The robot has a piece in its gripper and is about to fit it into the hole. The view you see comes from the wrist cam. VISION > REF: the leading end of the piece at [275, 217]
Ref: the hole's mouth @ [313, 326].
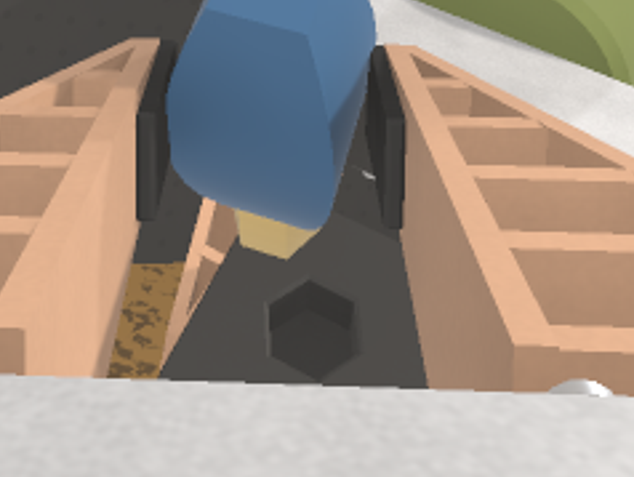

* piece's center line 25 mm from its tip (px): [274, 127]
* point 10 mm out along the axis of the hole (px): [315, 297]
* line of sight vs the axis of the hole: 24°
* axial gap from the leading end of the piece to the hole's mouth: 24.1 mm
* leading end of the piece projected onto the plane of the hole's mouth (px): [274, 293]
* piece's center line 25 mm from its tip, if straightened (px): [278, 120]
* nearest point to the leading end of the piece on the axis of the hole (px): [318, 251]
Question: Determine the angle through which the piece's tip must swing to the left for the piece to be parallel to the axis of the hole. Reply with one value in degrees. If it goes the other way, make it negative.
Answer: 1
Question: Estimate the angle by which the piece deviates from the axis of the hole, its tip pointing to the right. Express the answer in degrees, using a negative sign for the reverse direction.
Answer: 1
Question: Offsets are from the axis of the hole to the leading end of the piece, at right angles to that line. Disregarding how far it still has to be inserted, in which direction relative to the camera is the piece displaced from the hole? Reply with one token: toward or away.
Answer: away
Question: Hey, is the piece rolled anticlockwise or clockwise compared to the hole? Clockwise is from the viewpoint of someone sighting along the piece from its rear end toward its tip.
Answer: anticlockwise
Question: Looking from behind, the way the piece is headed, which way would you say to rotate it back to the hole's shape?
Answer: Clockwise.
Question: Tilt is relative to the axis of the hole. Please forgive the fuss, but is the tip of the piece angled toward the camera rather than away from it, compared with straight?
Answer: No
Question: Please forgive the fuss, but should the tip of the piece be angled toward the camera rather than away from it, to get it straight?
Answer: Yes
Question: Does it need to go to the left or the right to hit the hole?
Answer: right
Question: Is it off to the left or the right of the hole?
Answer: left
